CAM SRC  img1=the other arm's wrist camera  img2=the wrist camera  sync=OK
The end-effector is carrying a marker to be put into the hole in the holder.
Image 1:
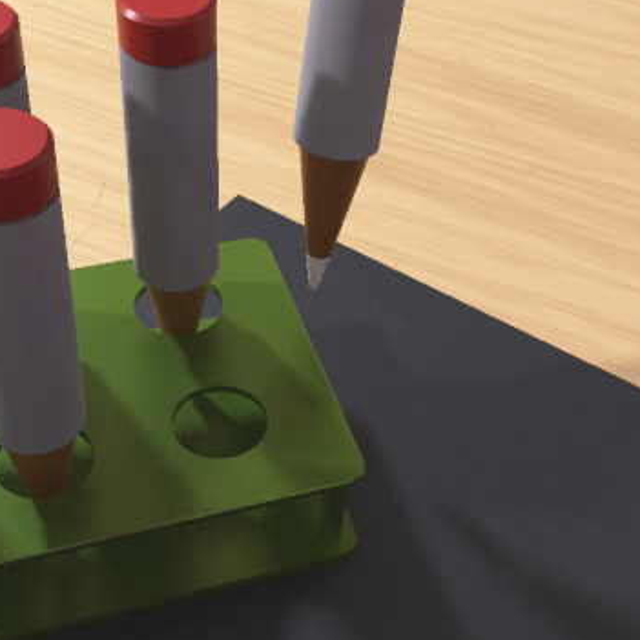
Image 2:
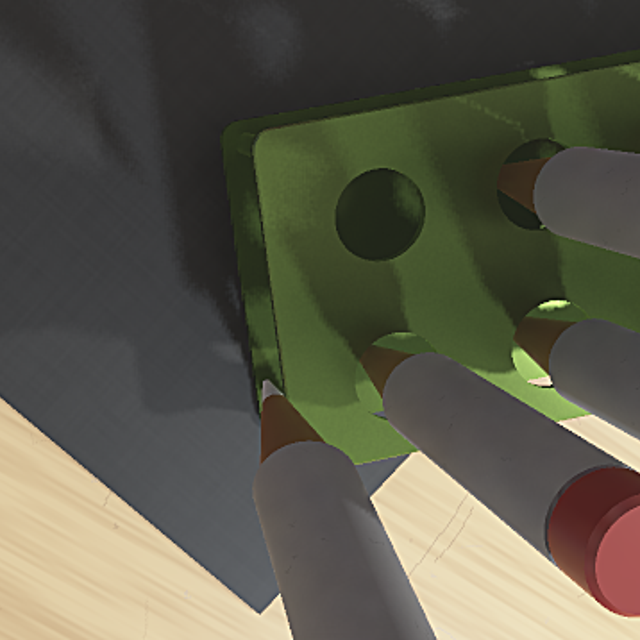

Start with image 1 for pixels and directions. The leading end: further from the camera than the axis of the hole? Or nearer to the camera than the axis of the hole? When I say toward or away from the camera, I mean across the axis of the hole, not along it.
Further
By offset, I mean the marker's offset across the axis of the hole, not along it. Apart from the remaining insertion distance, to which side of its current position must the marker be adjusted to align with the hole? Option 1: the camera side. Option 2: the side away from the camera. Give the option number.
1
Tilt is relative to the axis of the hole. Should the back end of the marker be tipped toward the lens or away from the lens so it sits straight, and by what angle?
Toward the lens, 11°
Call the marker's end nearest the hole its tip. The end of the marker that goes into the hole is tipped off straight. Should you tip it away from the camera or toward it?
away
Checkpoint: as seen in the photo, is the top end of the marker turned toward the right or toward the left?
right
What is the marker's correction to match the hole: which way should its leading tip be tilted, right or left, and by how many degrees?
Right, 5 degrees
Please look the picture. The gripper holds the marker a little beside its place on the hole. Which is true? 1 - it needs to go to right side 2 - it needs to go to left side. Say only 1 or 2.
2
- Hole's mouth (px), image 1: (219, 421)
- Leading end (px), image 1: (313, 287)
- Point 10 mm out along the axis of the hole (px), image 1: (219, 388)
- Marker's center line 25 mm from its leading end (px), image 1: (328, 190)
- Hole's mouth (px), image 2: (380, 215)
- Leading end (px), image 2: (266, 383)
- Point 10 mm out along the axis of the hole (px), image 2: (401, 222)
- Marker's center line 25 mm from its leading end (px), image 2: (291, 449)
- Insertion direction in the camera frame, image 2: [-0.12, -0.15, 0.98]
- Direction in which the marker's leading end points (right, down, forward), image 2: [0.00, -0.32, 0.95]
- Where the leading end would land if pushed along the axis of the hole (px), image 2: (262, 379)
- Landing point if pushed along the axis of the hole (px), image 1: (312, 296)
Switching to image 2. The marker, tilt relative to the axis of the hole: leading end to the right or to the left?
Right
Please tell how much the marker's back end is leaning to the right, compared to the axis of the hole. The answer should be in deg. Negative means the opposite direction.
-7
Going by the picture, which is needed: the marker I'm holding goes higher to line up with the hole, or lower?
higher
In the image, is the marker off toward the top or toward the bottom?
Bottom
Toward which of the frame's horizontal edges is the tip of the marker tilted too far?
Toward the top edge
